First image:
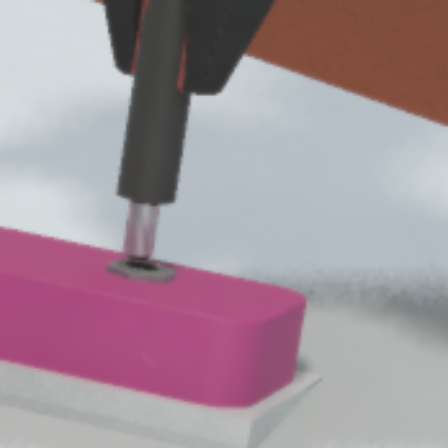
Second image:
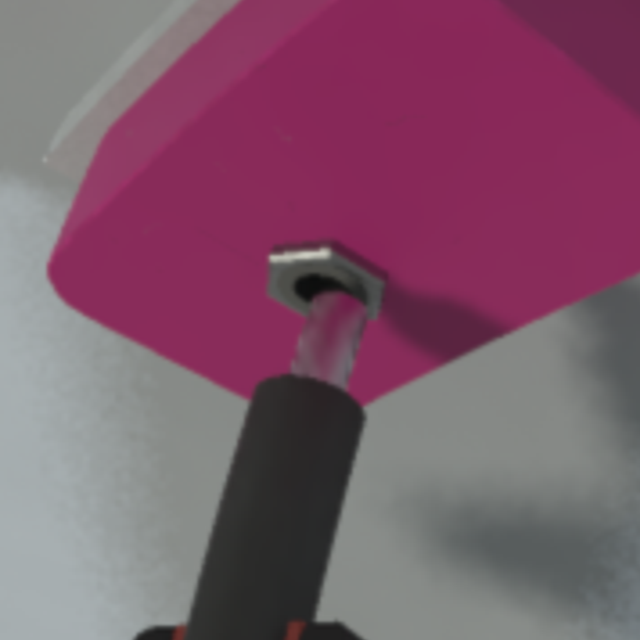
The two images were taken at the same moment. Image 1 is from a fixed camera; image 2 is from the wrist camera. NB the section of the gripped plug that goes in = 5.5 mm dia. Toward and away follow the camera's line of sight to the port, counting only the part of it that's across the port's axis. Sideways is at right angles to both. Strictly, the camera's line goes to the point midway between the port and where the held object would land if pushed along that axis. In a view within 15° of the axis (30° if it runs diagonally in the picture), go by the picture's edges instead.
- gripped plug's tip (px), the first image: [136, 257]
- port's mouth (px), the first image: [142, 266]
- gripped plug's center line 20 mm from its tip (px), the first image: [153, 148]
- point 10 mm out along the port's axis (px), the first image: [151, 211]
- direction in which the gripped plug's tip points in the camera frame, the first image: [-0.16, 0.98, 0.12]
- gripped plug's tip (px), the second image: [342, 302]
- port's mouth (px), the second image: [322, 291]
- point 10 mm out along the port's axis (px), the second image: [293, 386]
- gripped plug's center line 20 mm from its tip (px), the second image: [282, 499]
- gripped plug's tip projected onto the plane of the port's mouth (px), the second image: [345, 292]
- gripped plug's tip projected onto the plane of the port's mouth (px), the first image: [135, 263]
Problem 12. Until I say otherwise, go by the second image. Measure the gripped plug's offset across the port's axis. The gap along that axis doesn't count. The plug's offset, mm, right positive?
2.1 mm
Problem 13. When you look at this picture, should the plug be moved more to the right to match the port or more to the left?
left
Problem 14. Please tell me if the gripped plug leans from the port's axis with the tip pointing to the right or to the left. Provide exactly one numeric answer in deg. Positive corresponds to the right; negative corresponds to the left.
1
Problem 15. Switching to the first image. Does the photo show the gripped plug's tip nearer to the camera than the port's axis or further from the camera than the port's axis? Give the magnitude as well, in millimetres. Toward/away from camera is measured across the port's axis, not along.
further, 1.9 mm
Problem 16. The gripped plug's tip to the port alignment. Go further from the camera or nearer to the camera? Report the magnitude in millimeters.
nearer, 1.9 mm
